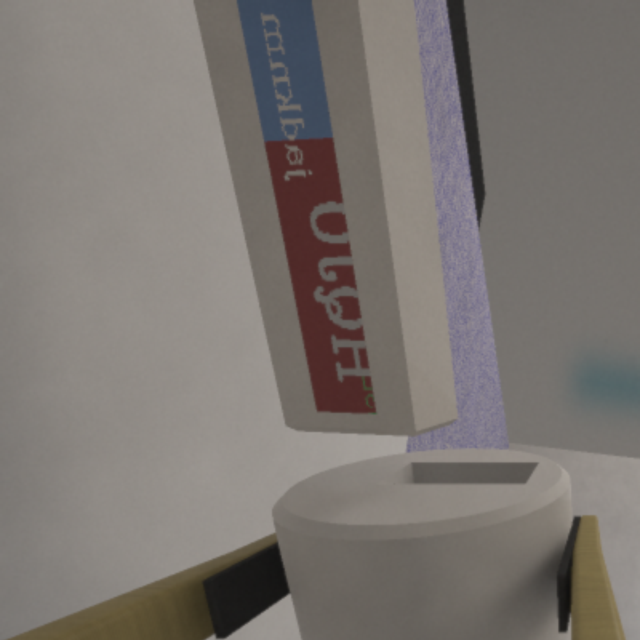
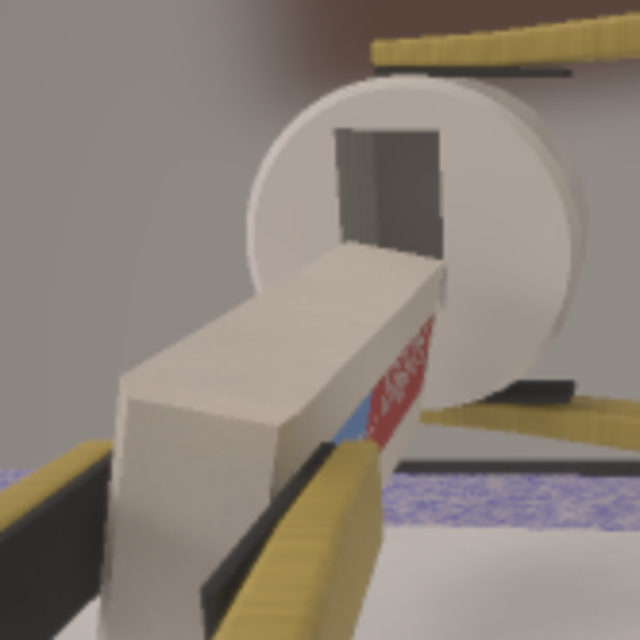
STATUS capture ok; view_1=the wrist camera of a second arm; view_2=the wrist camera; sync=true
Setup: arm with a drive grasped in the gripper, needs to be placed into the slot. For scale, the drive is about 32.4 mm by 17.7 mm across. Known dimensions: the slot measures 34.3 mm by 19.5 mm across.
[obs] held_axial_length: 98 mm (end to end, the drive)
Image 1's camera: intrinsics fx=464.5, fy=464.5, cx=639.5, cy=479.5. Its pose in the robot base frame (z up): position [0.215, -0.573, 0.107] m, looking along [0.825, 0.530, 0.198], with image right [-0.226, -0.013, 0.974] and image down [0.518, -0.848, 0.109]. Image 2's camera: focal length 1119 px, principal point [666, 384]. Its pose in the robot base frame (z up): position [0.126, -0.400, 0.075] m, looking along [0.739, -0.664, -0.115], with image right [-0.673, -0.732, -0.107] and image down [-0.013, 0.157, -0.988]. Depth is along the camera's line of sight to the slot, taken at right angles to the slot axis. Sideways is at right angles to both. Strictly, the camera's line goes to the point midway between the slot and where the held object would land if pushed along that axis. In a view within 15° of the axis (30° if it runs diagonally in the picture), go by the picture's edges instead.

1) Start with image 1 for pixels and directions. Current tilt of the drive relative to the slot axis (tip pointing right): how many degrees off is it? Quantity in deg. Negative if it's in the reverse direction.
0
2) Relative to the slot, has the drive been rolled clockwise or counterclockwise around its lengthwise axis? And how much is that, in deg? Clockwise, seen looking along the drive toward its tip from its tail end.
Clockwise, 11°
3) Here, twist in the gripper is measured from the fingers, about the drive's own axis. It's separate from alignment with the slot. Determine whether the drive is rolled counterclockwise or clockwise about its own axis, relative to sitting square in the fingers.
Clockwise
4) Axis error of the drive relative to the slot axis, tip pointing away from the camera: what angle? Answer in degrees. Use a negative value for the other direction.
0
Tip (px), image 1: [377, 427]
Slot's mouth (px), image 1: [464, 472]
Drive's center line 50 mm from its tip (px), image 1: [340, 193]
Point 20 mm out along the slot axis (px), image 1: [455, 392]
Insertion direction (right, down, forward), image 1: [-0.01, 0.96, 0.29]
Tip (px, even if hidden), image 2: [385, 335]
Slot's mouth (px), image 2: [391, 221]
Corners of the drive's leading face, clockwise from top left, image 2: [356, 249], [437, 266], [412, 417], [335, 402]
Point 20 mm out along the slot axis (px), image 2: [368, 235]
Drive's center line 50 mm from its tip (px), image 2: [313, 413]
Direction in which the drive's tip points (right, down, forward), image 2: [-0.04, -0.26, 0.96]
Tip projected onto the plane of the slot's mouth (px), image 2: [397, 322]
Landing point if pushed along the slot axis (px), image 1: [384, 472]
